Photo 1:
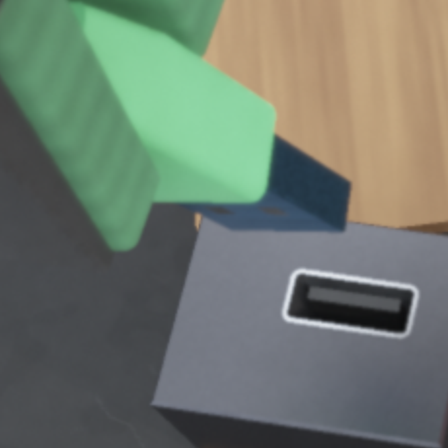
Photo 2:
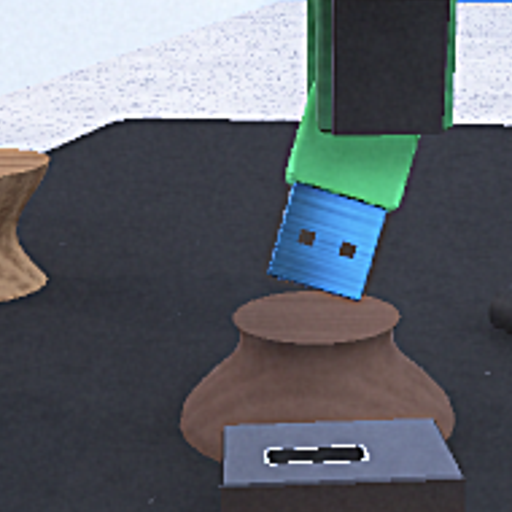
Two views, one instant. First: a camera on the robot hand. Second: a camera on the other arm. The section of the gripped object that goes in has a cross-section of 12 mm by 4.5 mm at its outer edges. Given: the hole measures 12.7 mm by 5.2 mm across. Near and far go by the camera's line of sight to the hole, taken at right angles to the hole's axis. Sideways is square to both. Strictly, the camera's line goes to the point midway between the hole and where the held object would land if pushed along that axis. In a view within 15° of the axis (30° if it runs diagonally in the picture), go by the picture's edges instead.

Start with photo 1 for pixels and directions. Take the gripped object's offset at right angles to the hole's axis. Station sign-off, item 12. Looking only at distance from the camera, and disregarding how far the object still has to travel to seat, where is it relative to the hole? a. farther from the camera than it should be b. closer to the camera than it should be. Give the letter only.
b
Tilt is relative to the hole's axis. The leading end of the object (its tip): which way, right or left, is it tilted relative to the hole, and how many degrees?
Right, 21°
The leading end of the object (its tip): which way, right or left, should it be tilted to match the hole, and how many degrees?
Left, 21°
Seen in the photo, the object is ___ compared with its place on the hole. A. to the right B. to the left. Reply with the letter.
B
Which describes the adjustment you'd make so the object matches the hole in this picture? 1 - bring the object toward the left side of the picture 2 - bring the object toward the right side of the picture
2
